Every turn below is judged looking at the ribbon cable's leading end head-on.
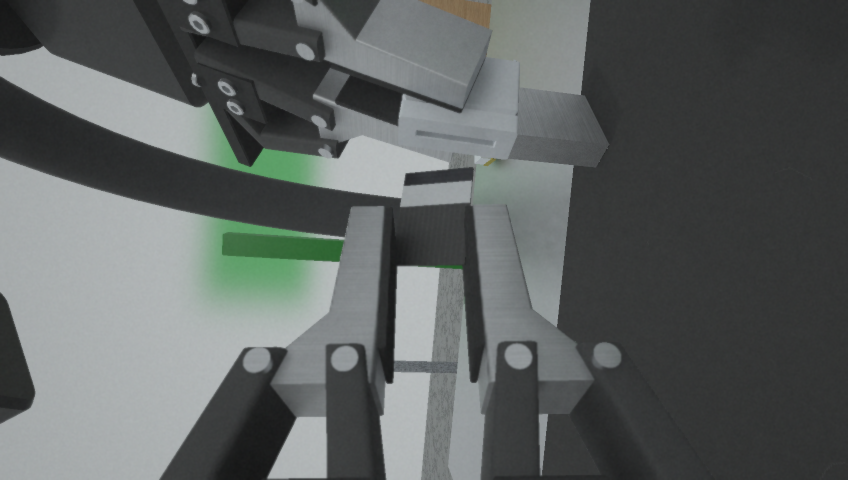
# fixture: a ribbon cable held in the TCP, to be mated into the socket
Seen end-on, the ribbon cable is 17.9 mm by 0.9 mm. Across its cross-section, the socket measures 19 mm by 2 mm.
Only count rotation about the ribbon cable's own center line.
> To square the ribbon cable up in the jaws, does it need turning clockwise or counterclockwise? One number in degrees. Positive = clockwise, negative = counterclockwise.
-18
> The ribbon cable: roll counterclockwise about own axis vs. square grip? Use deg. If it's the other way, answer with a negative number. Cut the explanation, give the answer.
-18
